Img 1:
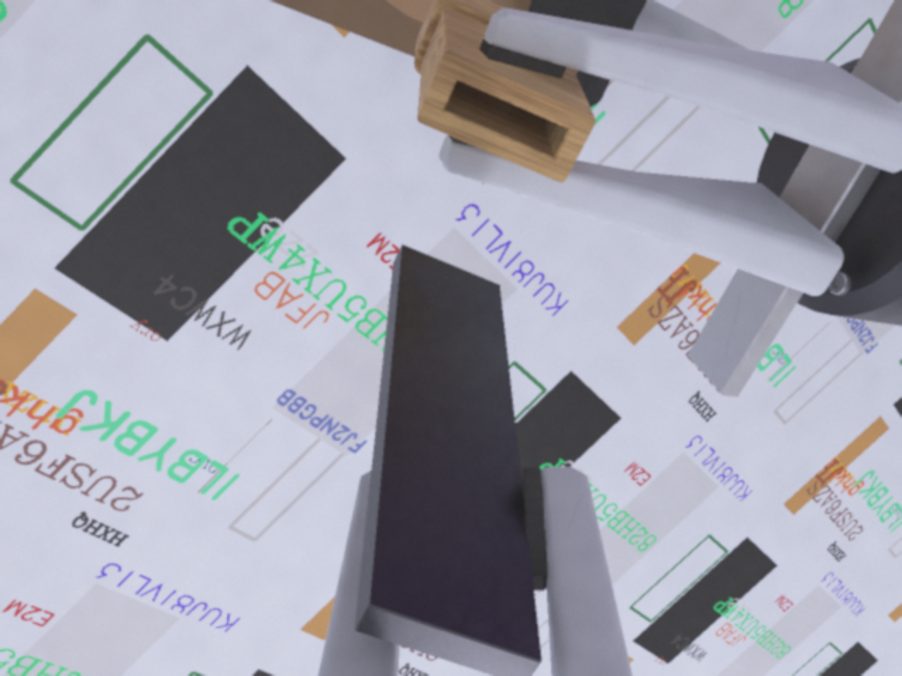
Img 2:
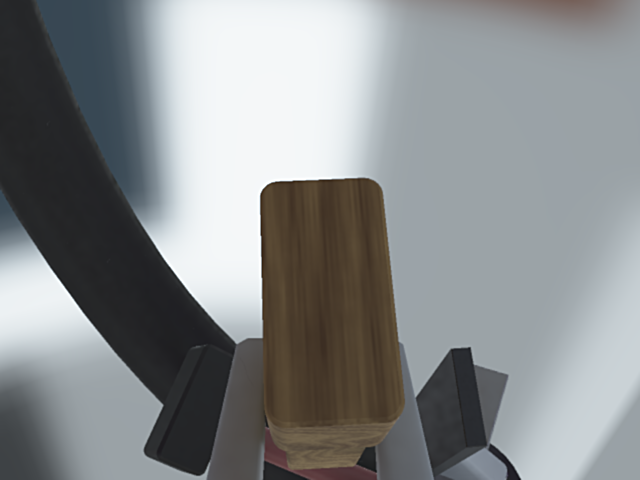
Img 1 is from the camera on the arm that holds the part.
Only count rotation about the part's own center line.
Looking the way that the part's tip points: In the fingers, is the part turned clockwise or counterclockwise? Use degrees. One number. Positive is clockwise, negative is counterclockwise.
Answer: 26
